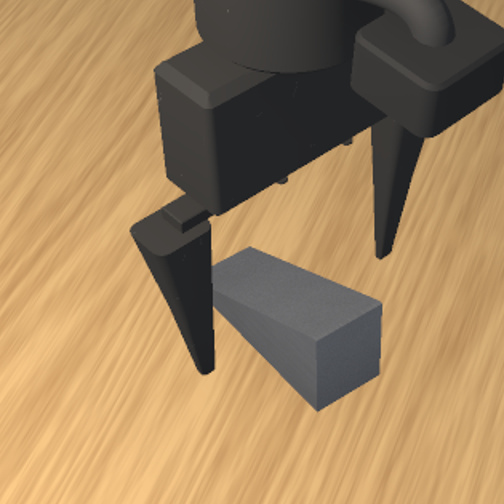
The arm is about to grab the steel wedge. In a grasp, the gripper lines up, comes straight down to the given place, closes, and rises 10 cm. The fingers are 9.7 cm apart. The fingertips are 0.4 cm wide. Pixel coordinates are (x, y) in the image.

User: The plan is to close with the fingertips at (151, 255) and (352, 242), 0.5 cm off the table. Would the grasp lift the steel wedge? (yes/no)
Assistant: no
